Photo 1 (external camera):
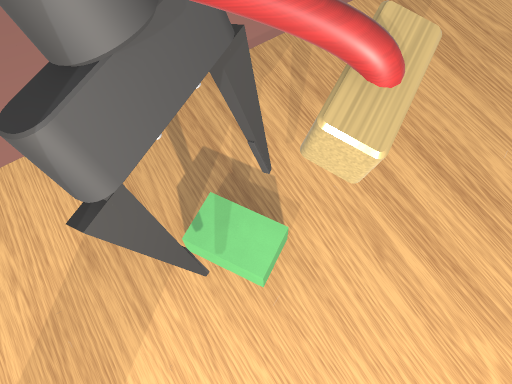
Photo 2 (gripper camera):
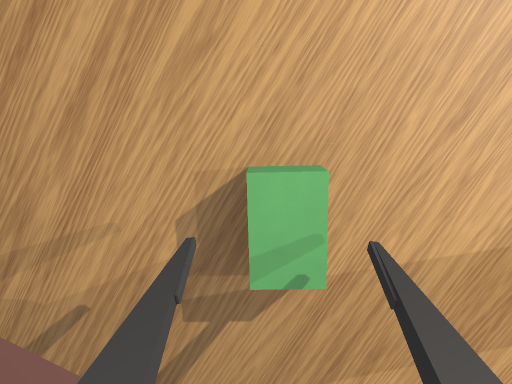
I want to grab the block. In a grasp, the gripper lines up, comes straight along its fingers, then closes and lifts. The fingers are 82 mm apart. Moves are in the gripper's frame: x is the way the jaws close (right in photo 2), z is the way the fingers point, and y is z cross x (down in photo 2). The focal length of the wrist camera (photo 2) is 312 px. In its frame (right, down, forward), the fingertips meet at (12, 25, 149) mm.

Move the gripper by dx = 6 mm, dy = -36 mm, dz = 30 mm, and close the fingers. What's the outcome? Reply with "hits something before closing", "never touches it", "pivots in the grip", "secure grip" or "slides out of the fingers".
never touches it

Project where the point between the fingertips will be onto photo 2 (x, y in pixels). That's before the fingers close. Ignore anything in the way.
(293, 148)
